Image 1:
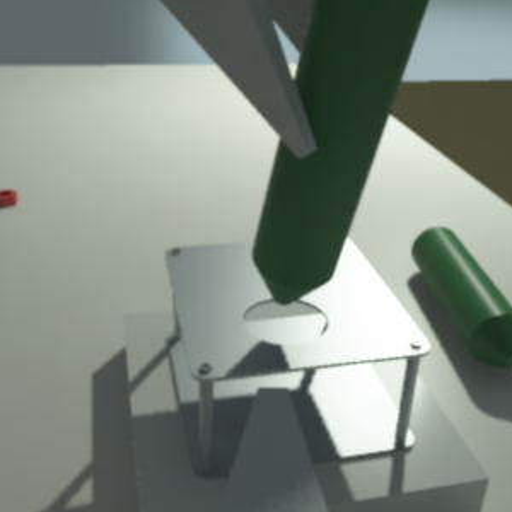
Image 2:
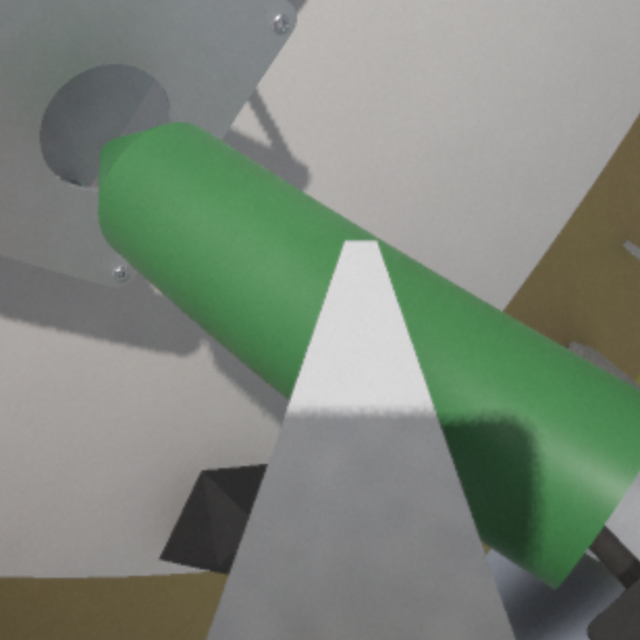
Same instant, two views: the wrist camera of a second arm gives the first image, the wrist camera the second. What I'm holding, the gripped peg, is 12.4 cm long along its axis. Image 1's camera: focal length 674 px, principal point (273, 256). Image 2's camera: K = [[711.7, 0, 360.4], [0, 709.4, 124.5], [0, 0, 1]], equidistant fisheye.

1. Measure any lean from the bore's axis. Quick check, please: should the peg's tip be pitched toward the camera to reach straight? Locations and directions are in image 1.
Yes

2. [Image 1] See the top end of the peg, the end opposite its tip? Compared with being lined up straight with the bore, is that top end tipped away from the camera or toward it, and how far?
Toward the camera, 9.5 degrees.

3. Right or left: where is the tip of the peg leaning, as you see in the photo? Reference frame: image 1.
left

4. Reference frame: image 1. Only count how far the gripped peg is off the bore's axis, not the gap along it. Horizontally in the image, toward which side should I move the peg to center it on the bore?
The right.

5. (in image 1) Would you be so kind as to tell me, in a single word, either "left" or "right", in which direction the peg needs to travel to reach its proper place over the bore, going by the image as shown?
right

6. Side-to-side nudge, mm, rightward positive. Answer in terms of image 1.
1.8 mm
